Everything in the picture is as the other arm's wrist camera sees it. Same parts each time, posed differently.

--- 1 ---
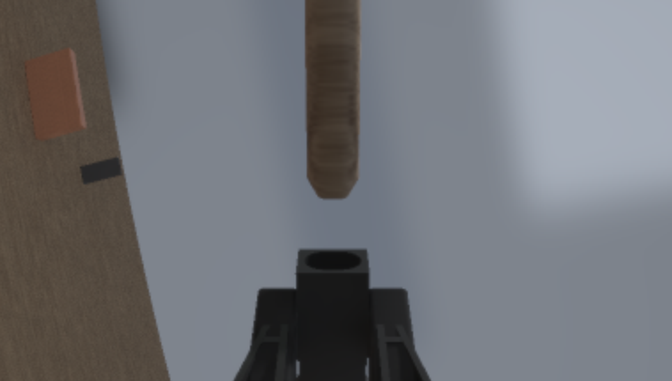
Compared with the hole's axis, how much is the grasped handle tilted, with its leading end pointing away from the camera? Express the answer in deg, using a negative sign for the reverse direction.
0
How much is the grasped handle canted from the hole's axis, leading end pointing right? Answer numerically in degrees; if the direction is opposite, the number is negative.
0
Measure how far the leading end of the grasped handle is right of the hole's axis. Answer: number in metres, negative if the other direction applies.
0.0000
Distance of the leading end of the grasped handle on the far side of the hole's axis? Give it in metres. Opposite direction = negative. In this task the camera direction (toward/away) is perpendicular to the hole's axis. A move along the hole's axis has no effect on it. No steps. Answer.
0.0000

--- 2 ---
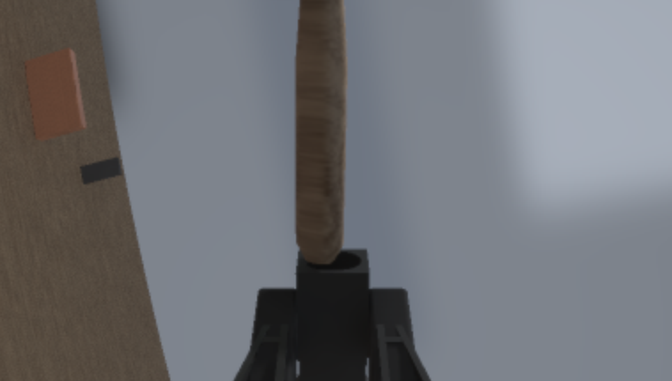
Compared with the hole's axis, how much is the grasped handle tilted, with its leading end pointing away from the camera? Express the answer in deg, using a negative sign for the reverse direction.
-2
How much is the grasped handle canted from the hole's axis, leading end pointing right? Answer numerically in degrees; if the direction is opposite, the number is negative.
-1
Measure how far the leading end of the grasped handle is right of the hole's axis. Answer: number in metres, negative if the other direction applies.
-0.0030
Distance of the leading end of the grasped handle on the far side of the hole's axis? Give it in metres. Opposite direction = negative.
0.0000

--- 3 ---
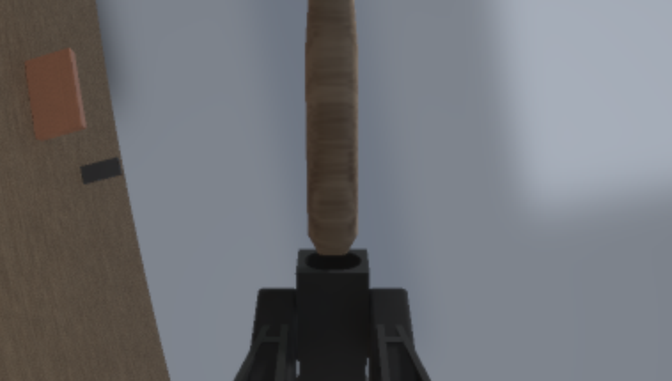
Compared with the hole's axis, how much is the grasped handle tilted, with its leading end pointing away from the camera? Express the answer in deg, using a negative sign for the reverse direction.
-7
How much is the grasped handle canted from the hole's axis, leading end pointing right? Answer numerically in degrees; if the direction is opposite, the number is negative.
0
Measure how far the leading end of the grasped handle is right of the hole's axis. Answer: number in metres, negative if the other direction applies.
0.0000
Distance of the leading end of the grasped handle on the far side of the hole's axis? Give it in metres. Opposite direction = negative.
-0.0018

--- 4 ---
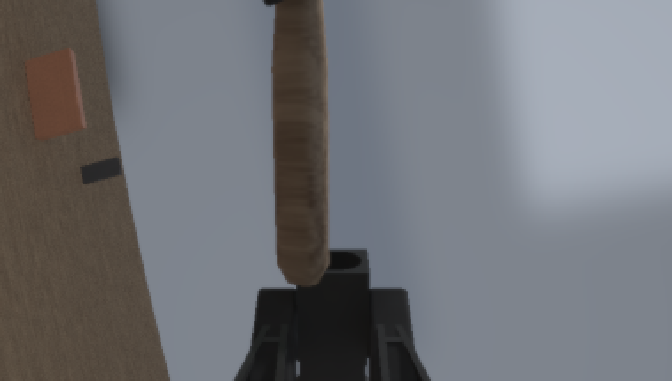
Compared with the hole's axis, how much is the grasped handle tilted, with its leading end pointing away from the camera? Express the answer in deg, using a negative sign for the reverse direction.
-8
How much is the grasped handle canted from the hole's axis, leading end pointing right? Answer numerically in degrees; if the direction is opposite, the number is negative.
0
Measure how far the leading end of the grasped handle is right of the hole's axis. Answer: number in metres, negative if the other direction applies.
-0.0063
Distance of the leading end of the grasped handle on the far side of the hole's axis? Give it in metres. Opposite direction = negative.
-0.0131

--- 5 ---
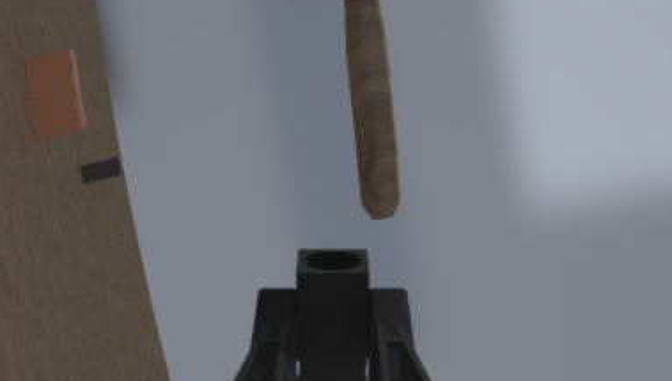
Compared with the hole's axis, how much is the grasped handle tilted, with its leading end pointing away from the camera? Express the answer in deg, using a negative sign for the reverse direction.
-4
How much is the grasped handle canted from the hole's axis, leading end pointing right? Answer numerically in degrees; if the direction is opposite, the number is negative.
6
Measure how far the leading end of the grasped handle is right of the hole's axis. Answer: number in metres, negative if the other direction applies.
0.0116
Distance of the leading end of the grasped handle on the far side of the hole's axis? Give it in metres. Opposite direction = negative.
0.0272

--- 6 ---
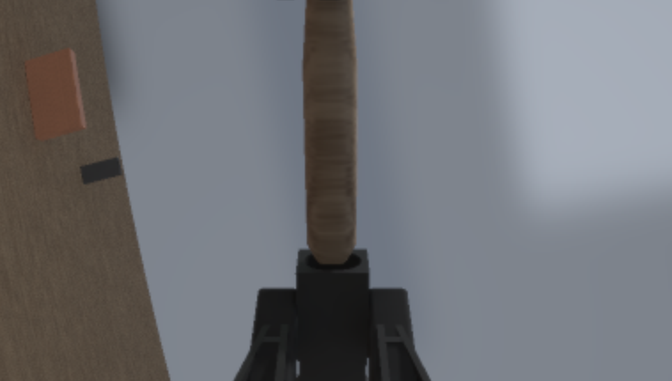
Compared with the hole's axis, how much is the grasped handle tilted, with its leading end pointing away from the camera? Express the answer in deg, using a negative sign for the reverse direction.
0
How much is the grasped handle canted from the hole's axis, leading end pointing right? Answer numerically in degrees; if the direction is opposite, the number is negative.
0
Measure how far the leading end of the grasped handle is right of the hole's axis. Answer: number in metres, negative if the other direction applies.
-0.0002
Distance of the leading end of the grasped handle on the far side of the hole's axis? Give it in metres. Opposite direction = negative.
0.0000

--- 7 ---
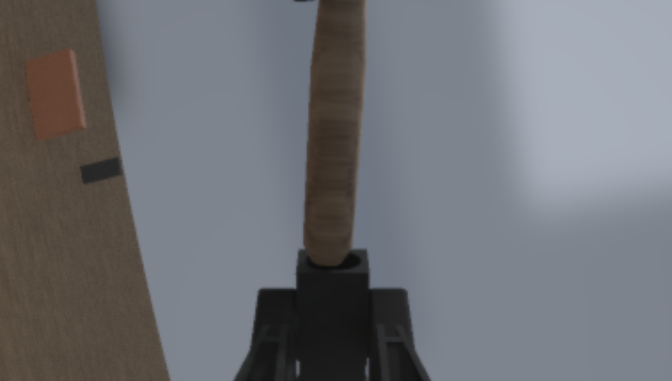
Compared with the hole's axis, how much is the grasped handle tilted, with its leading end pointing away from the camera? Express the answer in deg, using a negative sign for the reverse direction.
0
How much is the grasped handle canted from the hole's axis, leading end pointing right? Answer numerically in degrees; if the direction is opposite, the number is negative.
-3
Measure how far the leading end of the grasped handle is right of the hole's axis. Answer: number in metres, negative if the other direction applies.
-0.0014
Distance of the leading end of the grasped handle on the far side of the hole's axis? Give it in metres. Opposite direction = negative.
-0.0009
